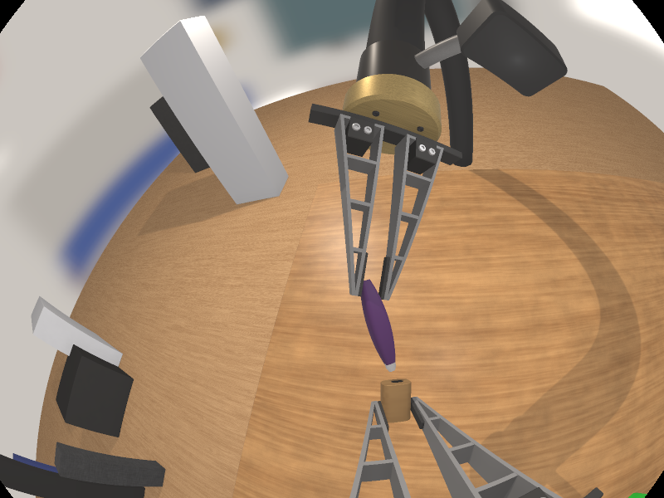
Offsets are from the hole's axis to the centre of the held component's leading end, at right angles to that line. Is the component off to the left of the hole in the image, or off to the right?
It's off to the left.
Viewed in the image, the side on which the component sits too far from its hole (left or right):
Left
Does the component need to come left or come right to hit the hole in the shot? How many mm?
Right, 3 mm
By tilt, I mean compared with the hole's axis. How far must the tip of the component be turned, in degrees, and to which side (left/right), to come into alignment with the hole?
14.9 degrees, left
